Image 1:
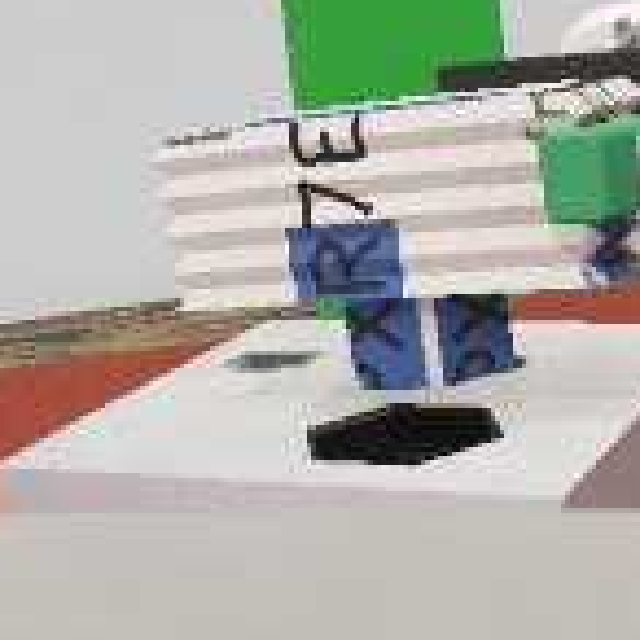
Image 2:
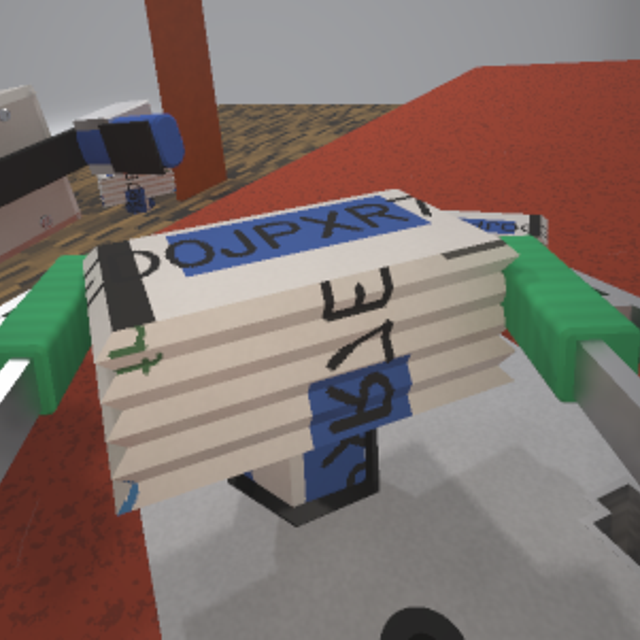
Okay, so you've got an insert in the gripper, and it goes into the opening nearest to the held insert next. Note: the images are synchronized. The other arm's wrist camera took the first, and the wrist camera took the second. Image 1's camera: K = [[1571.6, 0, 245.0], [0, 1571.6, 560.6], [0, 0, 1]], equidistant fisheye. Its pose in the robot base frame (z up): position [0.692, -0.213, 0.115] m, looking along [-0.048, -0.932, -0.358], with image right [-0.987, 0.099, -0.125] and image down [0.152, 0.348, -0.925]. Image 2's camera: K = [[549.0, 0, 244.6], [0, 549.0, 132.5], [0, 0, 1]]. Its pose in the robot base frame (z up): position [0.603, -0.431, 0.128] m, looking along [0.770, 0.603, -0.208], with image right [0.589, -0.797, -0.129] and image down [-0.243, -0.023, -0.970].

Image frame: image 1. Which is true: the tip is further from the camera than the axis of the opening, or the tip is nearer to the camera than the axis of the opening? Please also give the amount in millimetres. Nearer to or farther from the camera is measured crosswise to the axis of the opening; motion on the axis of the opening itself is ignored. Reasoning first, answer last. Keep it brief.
Image 1: tip at (433, 370), opening at (402, 432)
Image 2: tip at (300, 446), opening at (305, 452)
Let g be the gap along the axis, d the offset away from image 1's camera, and s the offset to the right in image 1
s ≈ 4.3 mm
In image 1 it looks 7.0 mm out along the axis: 0.96 g + 0.29 d = 7.0
In image 2 it looks 0.7 mm out along the axis: 0.74 g - 0.49 d - 0.47 s = 0.7
Solving: g = 6.2 mm, d = 3.7 mm
Answer: Further, 3.7 mm

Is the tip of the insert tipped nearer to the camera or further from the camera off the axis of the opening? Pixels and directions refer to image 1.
Nearer

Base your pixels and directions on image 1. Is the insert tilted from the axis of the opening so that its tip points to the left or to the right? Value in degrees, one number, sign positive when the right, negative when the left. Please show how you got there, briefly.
Tip at (433, 370)
30 mm back along its center line: (397, 119)
If it were straight, that would be at (407, 119)
The difference has a component of 10.1 px to the left
At about 8.72 px/mm, that's 10.1 / 8.72 = 1.2 mm
Its rear end leans asin(1.2 / 30) = 2° that way, so its tip points to the right
Answer: 2
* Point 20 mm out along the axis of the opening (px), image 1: (385, 266)
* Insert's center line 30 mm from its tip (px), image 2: (289, 254)
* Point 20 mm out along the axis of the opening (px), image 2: (290, 338)
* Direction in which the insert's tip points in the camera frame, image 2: [0.07, 0.97, 0.21]
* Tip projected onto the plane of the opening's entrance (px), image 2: (305, 482)
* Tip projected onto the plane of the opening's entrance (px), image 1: (437, 420)
